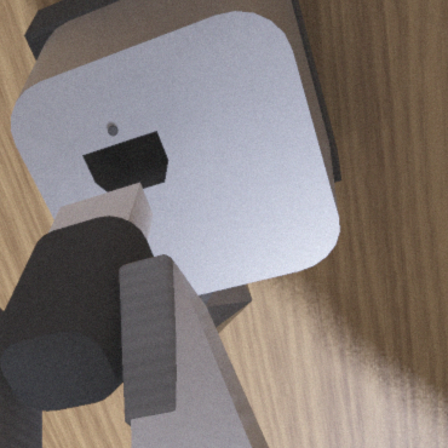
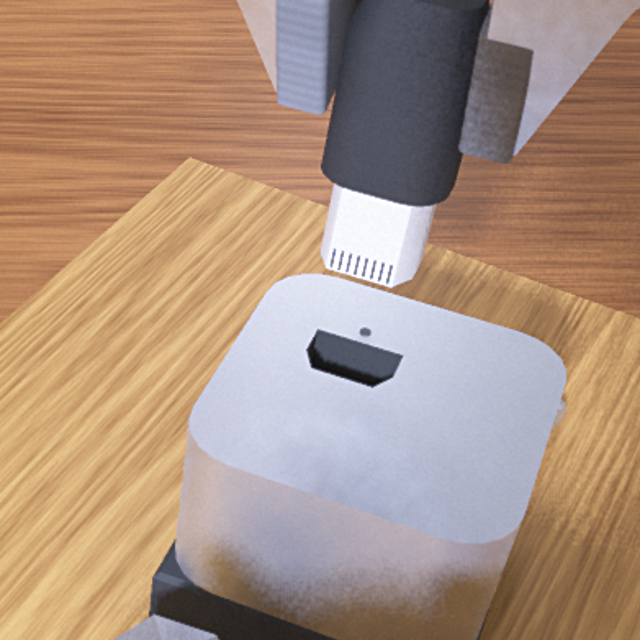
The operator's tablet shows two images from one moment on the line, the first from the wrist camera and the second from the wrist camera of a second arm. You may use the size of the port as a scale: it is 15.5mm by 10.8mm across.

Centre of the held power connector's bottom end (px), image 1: (110, 220)
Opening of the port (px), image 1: (129, 167)
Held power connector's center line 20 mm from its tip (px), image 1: (89, 280)
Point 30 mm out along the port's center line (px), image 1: (107, 256)
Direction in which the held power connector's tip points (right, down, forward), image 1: [0.20, -0.60, 0.77]
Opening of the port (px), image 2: (351, 359)
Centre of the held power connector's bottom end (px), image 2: (367, 263)
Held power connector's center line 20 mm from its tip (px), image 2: (394, 147)
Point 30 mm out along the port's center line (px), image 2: (384, 207)
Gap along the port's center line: 19 mm
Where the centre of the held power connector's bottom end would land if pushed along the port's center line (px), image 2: (347, 356)
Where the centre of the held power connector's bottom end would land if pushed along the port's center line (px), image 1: (124, 166)

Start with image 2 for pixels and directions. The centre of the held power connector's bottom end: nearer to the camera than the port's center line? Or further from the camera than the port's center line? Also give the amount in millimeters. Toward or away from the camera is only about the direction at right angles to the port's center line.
1 mm further

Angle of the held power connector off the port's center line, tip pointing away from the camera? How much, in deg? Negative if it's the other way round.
-5

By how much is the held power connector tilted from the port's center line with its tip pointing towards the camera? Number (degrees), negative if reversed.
+5

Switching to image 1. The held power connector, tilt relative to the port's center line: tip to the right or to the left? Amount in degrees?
3° right
